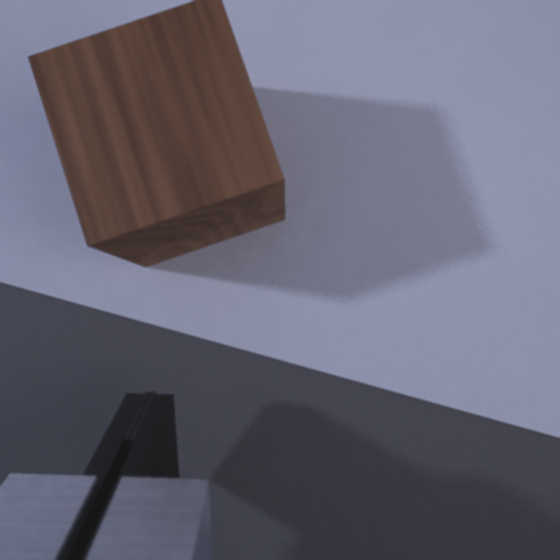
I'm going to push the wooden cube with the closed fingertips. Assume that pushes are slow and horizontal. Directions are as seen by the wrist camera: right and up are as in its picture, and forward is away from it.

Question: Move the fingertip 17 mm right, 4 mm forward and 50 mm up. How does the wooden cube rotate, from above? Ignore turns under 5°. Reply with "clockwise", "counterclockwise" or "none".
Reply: counterclockwise
